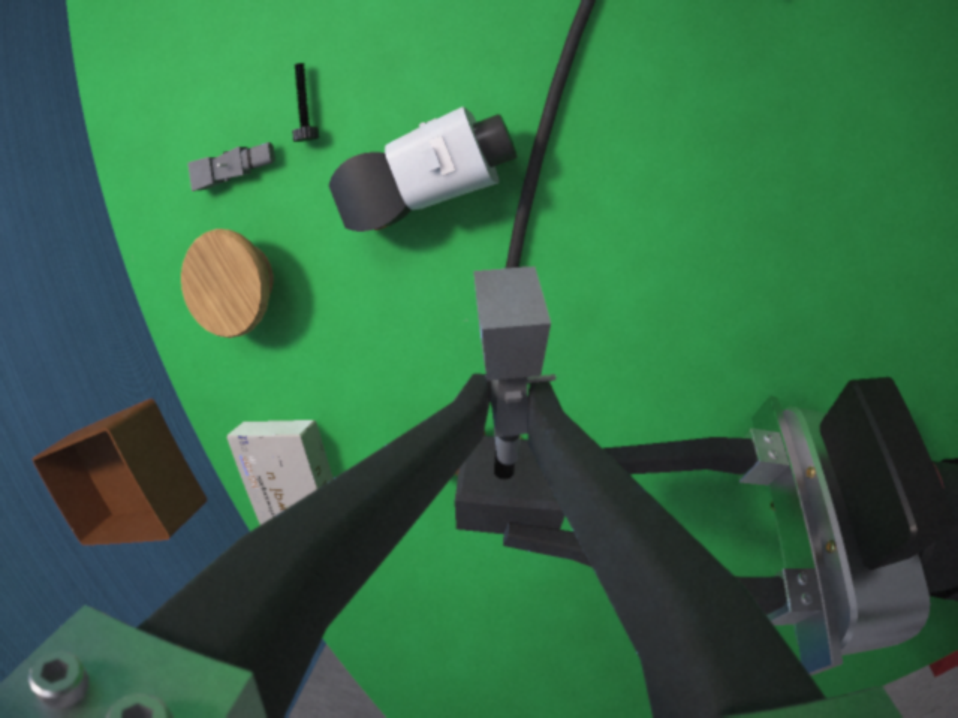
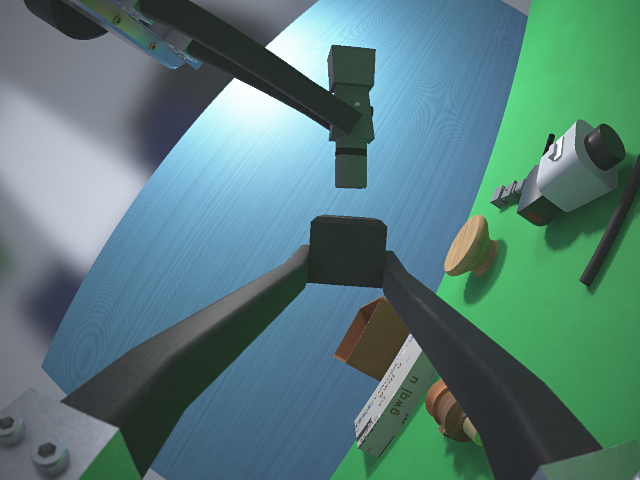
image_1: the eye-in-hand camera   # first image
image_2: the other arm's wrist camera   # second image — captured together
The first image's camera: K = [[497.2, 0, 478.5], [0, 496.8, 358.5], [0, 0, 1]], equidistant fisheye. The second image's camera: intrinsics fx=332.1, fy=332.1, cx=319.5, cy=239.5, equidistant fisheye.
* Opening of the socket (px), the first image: (504, 462)
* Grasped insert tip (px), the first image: (506, 447)
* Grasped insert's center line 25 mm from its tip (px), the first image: (508, 394)
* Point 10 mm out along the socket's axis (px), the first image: (506, 444)
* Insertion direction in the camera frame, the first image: [-0.01, 0.70, 0.71]
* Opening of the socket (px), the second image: (353, 217)
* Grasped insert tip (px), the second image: (350, 187)
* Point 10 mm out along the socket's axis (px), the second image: (355, 191)
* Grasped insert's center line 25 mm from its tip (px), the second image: (351, 125)
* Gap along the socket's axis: 11 mm
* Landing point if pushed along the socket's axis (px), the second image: (349, 216)
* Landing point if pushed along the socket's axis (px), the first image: (504, 467)
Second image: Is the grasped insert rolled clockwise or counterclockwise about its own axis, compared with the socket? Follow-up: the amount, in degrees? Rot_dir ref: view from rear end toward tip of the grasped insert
12° counterclockwise
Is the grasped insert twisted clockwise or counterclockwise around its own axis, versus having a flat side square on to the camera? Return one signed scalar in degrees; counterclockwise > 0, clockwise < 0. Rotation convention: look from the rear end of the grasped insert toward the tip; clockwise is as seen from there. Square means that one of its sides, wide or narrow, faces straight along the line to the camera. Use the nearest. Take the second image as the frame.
12
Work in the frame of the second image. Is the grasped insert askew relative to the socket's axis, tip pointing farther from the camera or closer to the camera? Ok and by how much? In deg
2° closer
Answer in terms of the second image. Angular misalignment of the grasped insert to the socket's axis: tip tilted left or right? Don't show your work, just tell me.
Right
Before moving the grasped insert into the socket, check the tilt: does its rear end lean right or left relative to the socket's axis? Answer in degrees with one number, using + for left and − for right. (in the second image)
3
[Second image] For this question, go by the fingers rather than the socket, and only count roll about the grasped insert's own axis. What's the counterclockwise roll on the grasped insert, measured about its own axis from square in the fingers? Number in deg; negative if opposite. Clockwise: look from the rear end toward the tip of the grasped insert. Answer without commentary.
12
